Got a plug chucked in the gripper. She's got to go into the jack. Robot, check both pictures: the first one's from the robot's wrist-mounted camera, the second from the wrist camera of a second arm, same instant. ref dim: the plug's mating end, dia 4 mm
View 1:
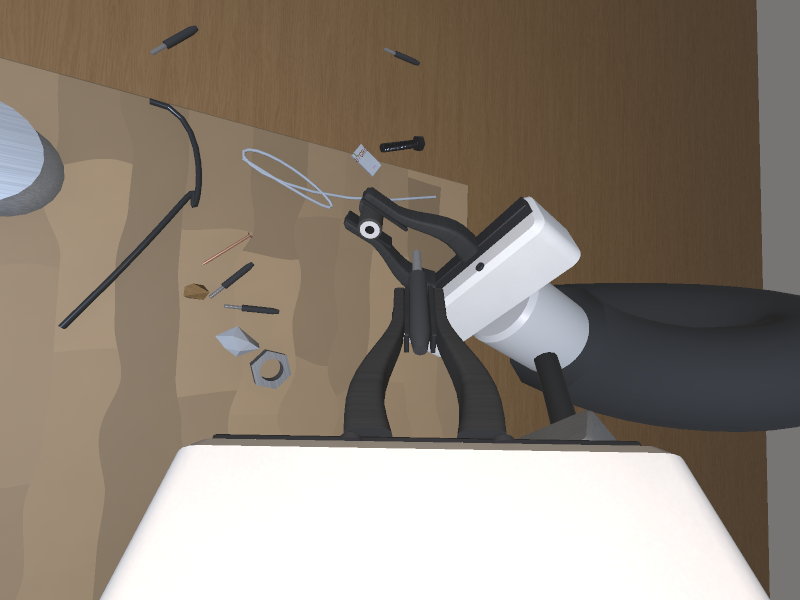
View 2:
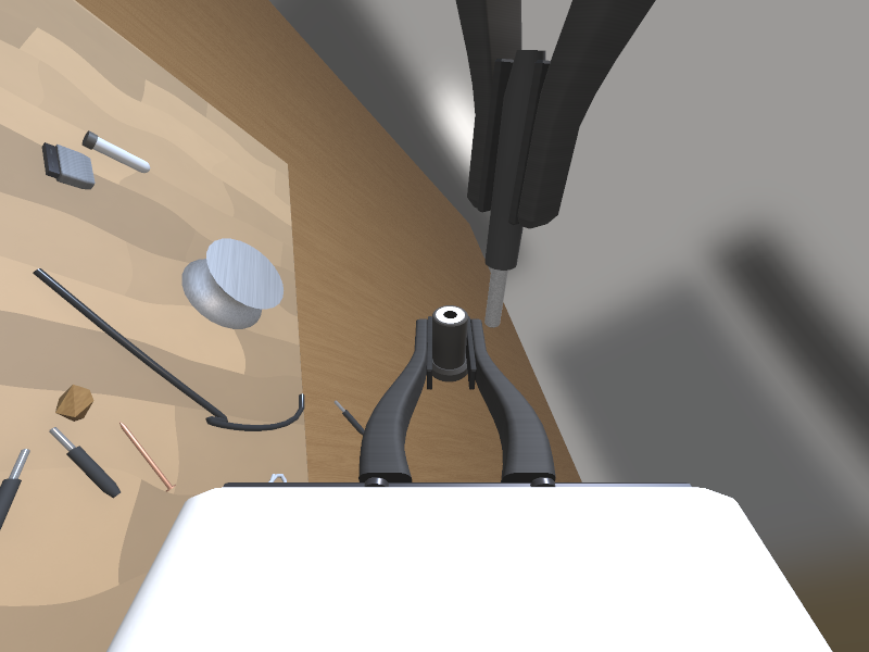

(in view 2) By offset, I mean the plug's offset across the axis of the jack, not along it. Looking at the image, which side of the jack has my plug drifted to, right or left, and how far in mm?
Right, 12 mm
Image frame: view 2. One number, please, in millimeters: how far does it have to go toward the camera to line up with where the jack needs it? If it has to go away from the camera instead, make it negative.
-19 mm
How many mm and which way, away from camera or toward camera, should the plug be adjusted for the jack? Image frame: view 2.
19 mm away from the camera.
